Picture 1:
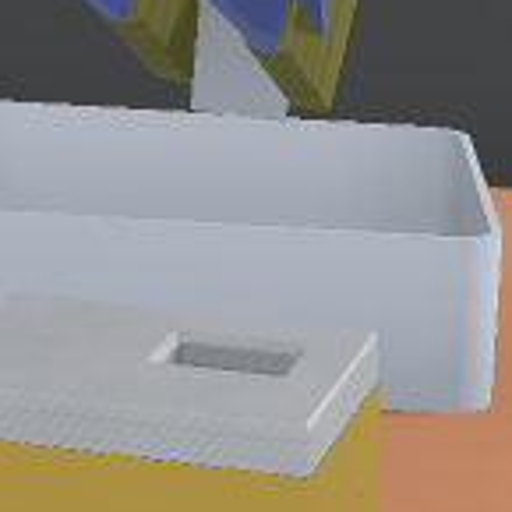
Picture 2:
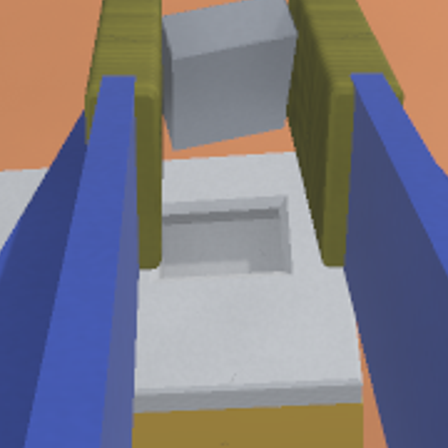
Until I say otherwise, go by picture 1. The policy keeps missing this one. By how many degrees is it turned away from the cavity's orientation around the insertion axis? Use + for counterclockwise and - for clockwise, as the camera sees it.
13°
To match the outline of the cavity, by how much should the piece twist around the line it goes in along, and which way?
Clockwise, 13°.
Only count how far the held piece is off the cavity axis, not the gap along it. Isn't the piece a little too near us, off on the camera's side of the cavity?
Yes
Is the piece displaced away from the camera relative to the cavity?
No
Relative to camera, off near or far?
Near
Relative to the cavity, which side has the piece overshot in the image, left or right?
Right
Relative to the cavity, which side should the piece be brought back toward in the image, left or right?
Left
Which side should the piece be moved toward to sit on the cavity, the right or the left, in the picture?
left
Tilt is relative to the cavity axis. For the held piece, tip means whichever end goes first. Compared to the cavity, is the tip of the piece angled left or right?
Left.
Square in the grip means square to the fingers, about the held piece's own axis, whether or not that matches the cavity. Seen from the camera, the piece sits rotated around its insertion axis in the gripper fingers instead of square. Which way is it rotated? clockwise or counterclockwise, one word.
counterclockwise
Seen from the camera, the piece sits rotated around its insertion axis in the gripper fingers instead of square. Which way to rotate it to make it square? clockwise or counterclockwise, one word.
clockwise
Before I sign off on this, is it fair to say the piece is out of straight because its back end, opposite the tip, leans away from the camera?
No
